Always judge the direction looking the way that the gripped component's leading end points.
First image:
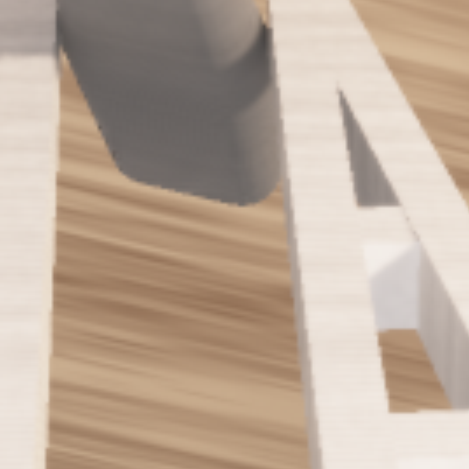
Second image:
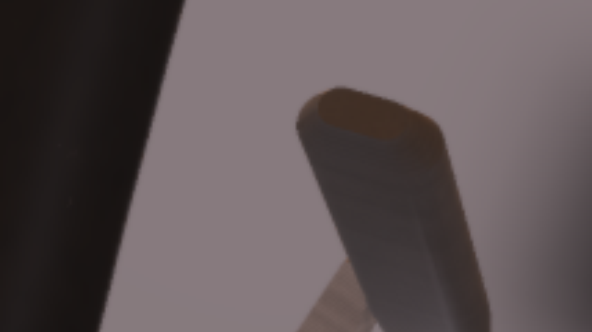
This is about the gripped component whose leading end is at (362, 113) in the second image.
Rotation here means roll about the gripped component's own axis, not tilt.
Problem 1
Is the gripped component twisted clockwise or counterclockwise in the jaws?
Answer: clockwise
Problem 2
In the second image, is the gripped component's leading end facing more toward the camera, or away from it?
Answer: toward
